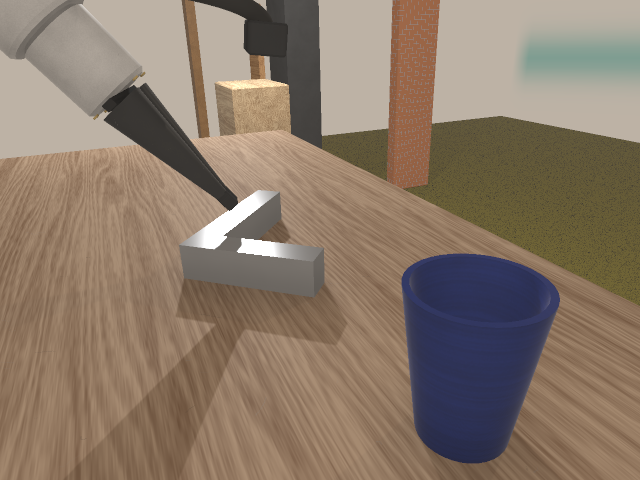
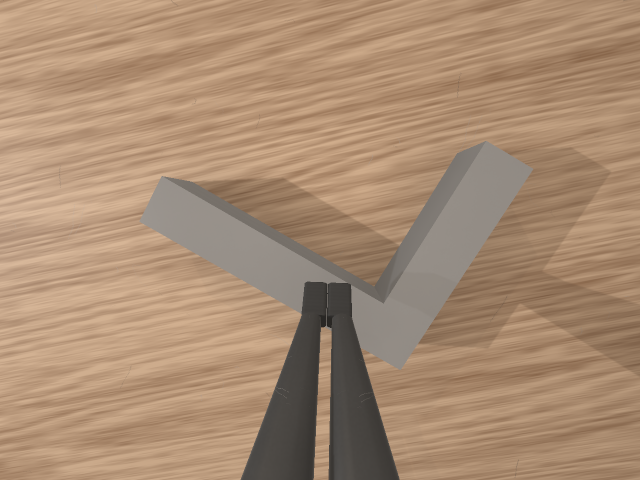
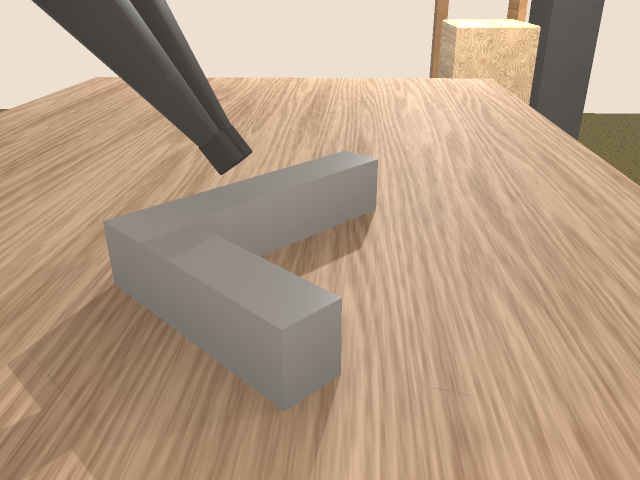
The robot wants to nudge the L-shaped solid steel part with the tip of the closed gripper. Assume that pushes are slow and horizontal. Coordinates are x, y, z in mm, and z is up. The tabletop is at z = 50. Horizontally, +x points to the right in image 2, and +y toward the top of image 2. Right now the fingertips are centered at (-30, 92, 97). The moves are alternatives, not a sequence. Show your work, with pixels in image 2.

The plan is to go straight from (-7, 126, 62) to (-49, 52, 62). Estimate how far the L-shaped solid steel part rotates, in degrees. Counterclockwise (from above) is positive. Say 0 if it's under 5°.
Center of mass: (345, 256)
Path: (372, 207) to (293, 340)
Looking along the push, its line passes 1 mm right of the center of mass.
That leaves almost no lever to turn it.
Answer: 0

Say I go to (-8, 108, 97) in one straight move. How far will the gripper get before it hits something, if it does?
Path of the gripper's tip: (327, 289) to (379, 252)
Height above the table: 47 mm to 47 mm
Nothing is in the way.
Answer: All the way
